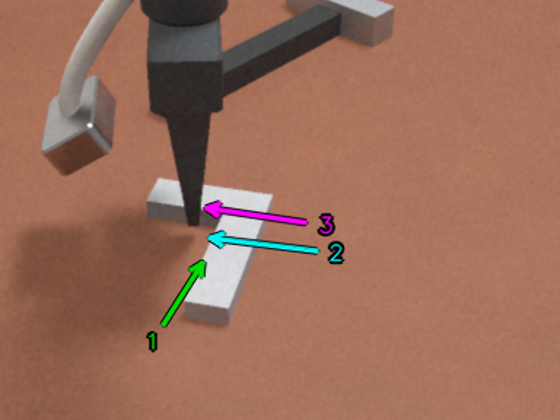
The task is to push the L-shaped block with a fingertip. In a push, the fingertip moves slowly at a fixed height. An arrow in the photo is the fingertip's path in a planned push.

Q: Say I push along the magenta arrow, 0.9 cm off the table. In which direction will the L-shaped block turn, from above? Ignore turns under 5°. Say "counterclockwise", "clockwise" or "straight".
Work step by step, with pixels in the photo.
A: The push goes from [305, 222] to [206, 208].
In the photo, it goes mostly left.
The center of mass is at [218, 236].
The push's line passes above the center of mass.
Pushing left, above the center of mass, turns it counterclockwise.
Answer: counterclockwise
